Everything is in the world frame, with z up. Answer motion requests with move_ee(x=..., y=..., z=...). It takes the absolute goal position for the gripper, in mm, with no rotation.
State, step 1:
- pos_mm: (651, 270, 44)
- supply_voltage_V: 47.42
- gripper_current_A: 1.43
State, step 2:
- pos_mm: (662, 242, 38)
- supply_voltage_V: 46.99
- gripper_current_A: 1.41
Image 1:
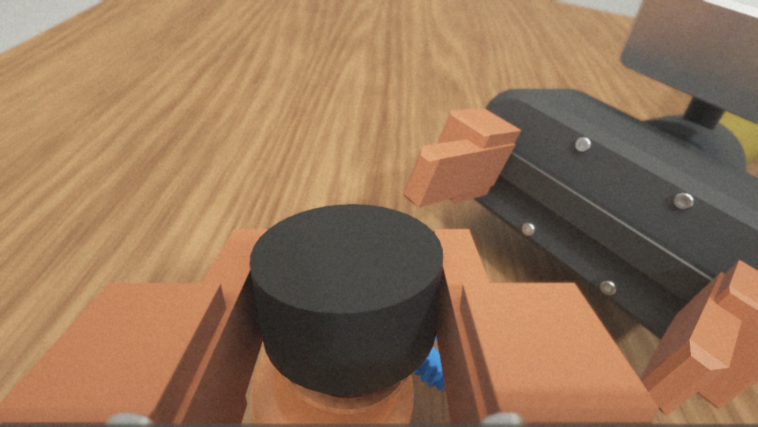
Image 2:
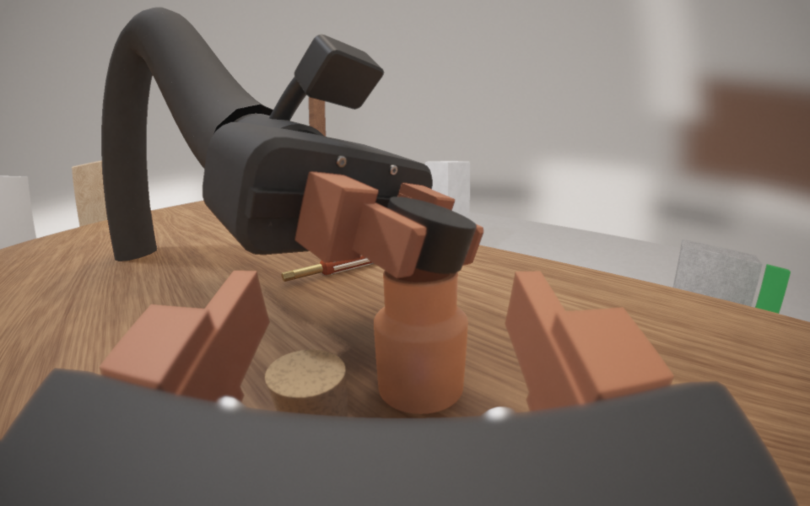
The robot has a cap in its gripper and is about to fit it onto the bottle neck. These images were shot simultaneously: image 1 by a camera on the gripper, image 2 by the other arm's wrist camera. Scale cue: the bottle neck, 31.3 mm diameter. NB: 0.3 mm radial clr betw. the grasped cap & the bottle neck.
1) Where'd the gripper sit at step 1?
(651, 270, 44)
